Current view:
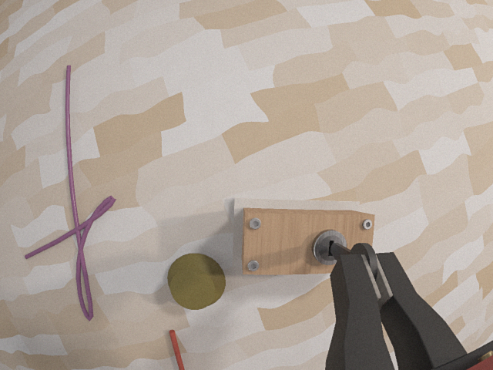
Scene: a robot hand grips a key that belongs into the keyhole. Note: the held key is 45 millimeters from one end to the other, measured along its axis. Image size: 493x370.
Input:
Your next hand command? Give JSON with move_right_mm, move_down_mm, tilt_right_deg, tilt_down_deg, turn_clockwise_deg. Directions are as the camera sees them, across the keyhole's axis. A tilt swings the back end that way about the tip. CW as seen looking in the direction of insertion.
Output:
{"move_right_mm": -0.1, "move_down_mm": 0.0, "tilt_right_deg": 0, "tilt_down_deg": 0, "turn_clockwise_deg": 0}

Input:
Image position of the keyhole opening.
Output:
(331, 248)

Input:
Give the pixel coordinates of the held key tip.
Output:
(332, 249)

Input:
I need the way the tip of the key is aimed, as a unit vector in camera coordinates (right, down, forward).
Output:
[-0.04, 0.02, 1.00]

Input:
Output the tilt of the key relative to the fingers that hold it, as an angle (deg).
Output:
35

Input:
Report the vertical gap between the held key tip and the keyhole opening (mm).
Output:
2.2

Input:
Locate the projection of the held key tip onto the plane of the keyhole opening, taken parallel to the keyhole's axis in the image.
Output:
(331, 248)

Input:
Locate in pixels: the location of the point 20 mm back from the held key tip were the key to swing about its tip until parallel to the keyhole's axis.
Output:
(347, 258)
